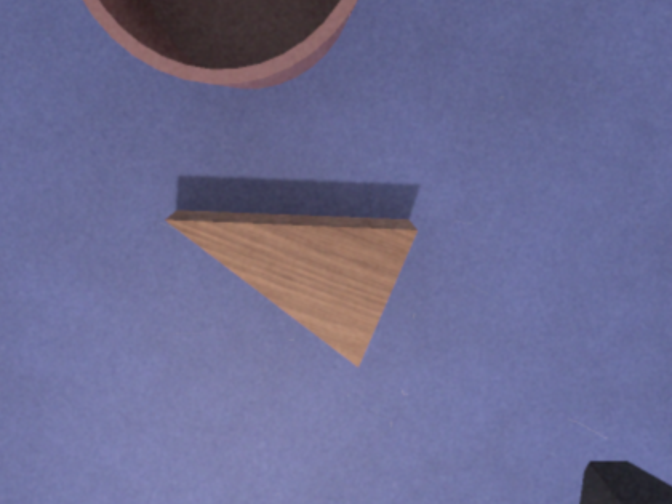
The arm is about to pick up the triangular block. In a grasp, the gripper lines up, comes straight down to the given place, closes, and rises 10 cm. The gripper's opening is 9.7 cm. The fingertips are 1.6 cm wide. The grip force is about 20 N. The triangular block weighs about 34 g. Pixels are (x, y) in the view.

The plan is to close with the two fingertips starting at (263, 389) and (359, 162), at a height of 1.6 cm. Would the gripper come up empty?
No
